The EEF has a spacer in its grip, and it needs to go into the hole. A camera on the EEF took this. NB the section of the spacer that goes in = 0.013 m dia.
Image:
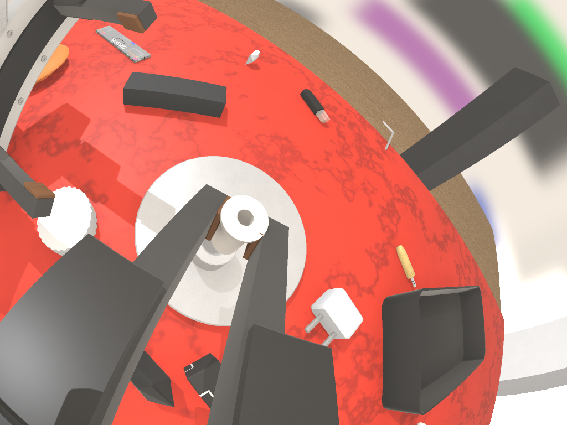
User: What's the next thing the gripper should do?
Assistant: Move the spacer 7.5 mm toward the top of the picture. Then push it straight in.
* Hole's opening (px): (215, 241)
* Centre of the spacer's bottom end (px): (225, 240)
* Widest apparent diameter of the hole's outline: 26 px
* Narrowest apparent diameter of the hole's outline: 24 px
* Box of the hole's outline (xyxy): [203, 229, 227, 254]
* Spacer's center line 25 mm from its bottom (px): (242, 220)
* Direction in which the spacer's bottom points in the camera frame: [-0.46, 0.39, 0.80]
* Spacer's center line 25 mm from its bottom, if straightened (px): (242, 220)
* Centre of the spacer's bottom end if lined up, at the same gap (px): (226, 225)
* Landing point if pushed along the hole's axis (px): (214, 254)
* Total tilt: 0.3 deg
